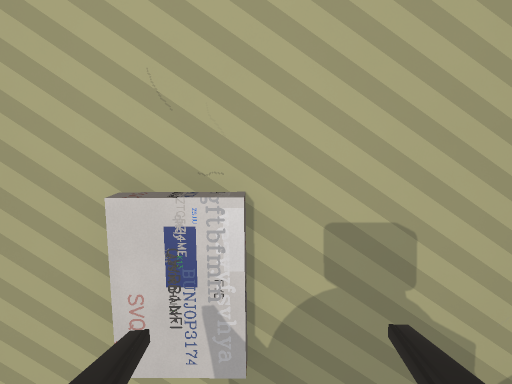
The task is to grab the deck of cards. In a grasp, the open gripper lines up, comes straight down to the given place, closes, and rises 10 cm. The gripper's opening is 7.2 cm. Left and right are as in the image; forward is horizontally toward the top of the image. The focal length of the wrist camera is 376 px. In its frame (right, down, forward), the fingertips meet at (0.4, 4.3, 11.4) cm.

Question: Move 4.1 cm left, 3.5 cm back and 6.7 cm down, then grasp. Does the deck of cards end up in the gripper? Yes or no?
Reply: Yes

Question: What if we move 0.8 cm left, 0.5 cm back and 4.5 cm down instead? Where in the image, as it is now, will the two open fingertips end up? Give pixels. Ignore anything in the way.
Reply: (163, 289) and (333, 285)

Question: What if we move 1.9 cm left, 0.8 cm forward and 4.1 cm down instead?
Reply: (132, 263) and (308, 259)

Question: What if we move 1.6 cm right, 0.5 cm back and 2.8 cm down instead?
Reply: (215, 310) and (406, 306)
